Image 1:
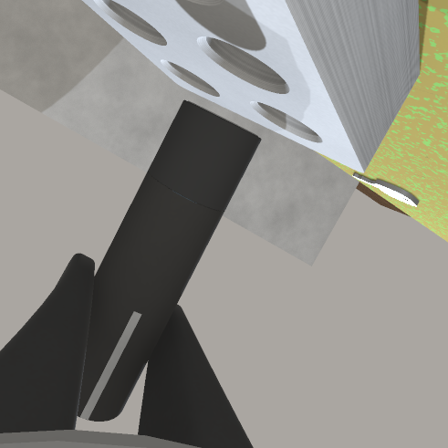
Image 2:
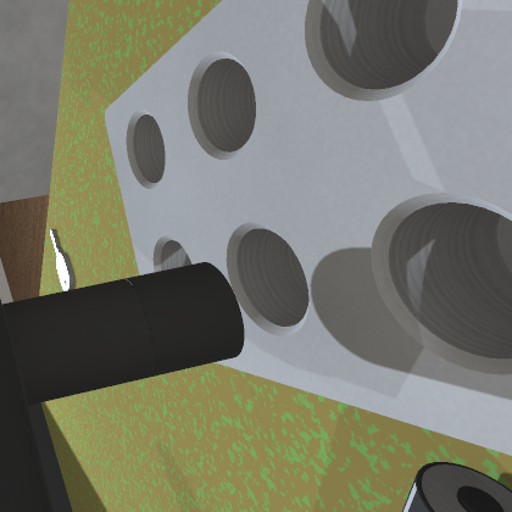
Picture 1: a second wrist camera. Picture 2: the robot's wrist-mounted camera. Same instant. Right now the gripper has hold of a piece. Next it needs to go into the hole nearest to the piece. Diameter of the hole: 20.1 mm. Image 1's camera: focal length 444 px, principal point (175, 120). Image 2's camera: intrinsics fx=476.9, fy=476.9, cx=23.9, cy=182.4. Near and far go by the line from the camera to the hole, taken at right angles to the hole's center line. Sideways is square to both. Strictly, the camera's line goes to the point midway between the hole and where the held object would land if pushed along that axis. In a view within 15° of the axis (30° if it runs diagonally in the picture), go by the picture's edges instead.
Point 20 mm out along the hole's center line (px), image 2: (175, 298)
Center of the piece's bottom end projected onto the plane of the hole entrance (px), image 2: (272, 295)
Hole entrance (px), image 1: (242, 66)

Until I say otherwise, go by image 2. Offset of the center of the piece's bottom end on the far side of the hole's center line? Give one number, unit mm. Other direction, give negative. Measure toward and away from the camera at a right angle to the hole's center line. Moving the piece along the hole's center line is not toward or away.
-1.0

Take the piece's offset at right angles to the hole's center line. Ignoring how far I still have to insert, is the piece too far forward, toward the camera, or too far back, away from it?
It's too far forward.

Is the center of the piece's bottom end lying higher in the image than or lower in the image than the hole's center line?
Lower

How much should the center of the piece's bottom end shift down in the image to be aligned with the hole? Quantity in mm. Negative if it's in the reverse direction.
-3.6
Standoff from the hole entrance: 12.4 mm
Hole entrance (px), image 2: (263, 278)
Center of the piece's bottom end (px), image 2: (218, 308)

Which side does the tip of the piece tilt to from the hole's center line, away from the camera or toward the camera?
Toward

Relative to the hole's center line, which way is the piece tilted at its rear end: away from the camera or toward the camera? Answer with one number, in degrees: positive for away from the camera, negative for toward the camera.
+7
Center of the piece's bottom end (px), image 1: (222, 118)
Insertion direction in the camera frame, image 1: [0.51, -0.86, 0.06]
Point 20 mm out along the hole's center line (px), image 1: (195, 144)
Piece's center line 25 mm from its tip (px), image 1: (169, 223)
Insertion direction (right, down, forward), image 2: [0.96, -0.15, 0.22]
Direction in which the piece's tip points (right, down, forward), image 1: [0.45, -0.89, -0.03]
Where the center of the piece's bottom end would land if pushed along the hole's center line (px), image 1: (252, 68)
